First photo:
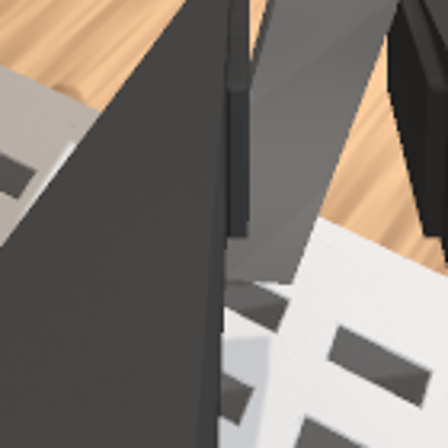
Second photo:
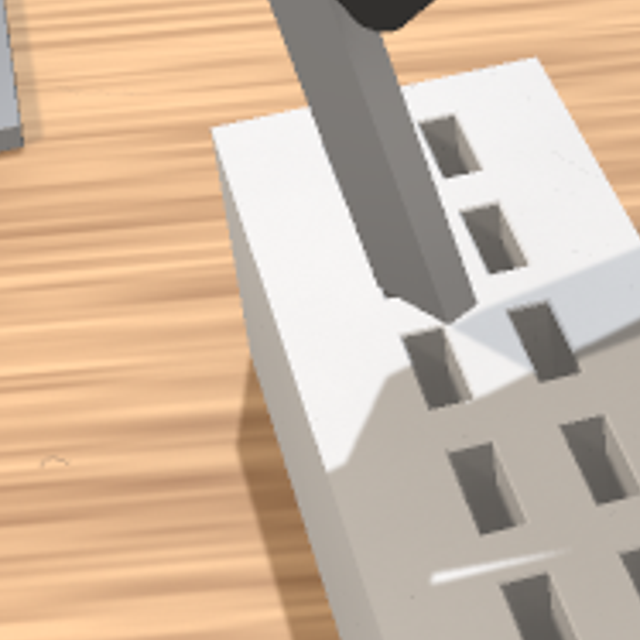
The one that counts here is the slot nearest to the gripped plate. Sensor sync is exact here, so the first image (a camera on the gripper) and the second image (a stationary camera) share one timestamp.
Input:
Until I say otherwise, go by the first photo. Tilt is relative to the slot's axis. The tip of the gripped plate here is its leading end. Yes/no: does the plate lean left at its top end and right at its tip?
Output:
no
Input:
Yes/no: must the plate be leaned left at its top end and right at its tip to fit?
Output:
yes
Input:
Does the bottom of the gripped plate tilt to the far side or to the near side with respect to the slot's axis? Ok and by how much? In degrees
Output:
9° to the near side
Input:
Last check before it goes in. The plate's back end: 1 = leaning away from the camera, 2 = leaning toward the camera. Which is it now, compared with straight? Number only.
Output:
1
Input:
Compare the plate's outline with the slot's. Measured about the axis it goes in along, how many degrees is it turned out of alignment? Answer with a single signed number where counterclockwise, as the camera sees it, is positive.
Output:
+24 degrees
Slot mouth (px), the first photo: (238, 293)
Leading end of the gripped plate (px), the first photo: (244, 266)
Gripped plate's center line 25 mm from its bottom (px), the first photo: (275, 171)
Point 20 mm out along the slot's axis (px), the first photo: (245, 240)
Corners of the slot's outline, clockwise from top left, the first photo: (203, 256), (289, 299), (275, 332), (188, 287)
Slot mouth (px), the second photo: (436, 365)
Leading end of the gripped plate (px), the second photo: (427, 296)
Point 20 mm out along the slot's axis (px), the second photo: (420, 238)
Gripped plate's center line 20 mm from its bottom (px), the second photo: (380, 168)
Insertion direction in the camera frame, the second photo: [0.08, 0.84, 0.53]
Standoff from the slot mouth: 11 mm
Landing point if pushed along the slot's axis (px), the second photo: (436, 364)
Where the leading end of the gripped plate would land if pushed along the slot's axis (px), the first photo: (240, 294)
